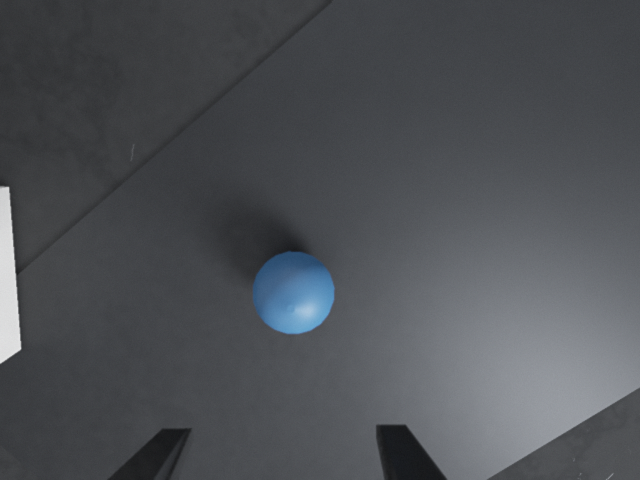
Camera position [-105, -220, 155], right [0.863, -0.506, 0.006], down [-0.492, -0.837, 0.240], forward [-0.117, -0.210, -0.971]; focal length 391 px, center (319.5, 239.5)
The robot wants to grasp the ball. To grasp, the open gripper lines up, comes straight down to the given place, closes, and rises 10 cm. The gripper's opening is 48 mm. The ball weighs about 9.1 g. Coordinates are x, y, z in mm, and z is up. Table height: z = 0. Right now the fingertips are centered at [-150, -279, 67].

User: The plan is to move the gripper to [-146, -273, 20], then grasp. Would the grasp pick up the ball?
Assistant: No.

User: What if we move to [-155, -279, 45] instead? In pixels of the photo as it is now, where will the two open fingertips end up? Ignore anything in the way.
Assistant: [201, 390] and [351, 388]

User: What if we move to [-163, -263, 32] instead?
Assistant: [168, 343] and [306, 340]
